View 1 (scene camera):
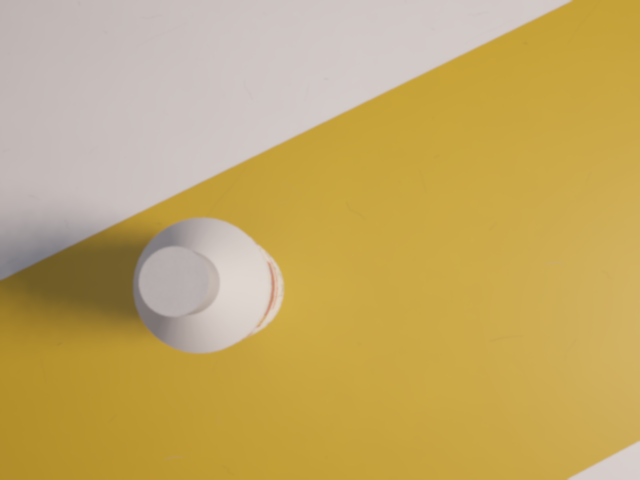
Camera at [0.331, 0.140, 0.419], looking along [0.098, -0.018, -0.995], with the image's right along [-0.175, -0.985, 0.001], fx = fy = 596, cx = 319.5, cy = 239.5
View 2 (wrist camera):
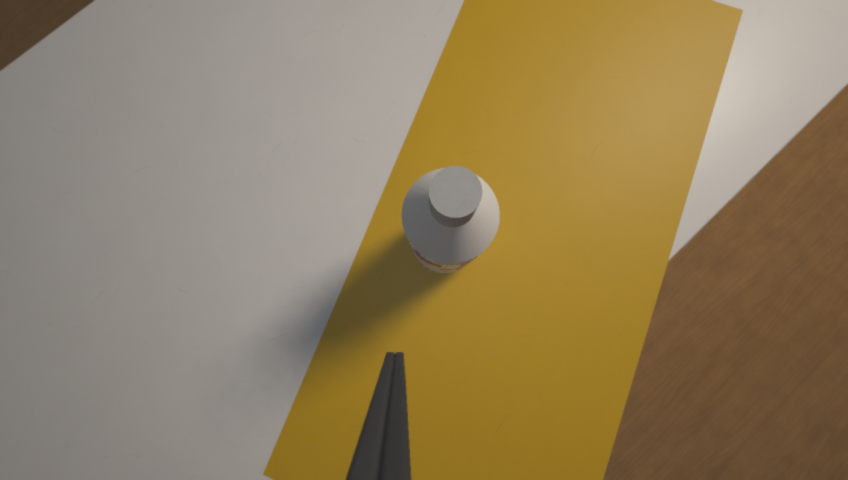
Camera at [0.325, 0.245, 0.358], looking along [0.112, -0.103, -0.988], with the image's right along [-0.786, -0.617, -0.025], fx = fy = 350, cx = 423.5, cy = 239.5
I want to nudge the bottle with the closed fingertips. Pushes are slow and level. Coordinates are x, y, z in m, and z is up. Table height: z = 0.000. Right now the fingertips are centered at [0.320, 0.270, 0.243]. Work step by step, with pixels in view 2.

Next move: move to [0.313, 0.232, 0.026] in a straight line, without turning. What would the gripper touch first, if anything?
Path of the gripper's tip: [396, 368] to [451, 289]
Height above the table: 0.243 m to 0.026 m
After 0.187 m, the body of the gripper hits the bottle at [460, 217].
Answer: The bottle
